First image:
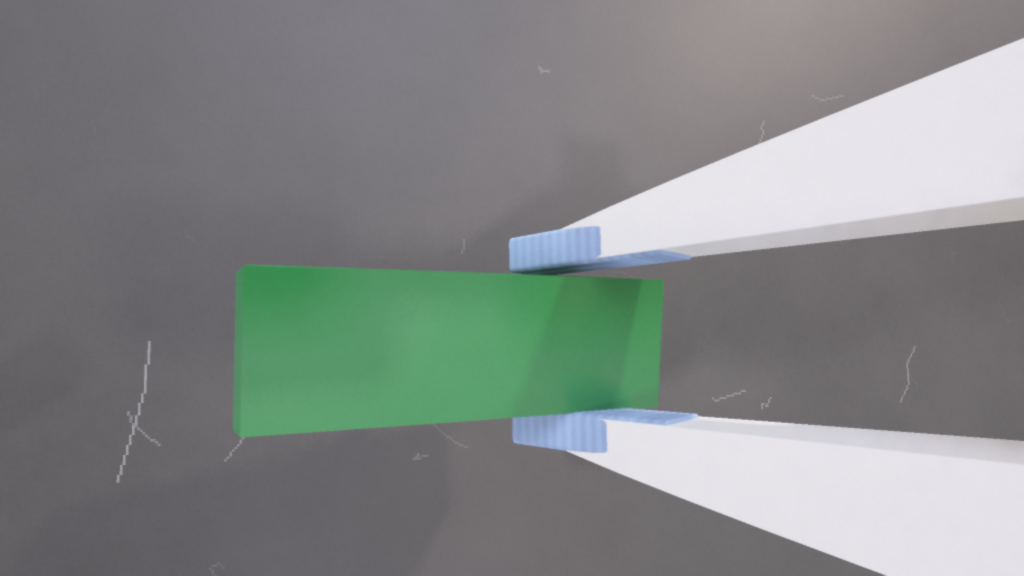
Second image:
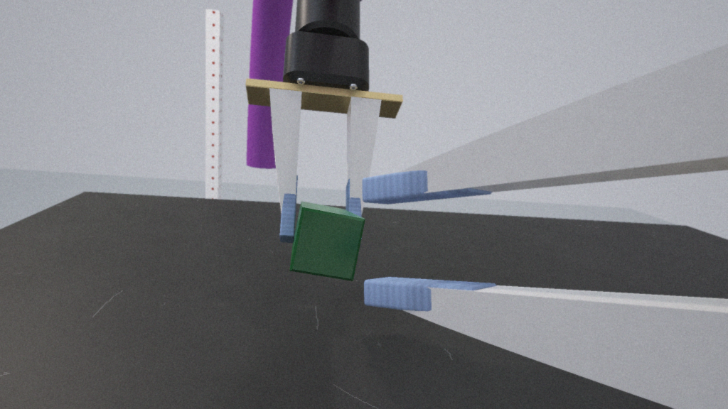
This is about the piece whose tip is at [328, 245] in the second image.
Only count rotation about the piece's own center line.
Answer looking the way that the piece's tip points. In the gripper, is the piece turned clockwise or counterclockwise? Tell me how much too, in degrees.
counterclockwise, 8°

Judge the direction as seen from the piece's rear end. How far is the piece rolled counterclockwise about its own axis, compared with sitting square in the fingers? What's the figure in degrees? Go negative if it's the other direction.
8

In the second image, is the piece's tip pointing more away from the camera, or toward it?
toward

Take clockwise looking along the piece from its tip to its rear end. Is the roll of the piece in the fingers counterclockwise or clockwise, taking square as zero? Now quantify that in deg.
clockwise, 8°
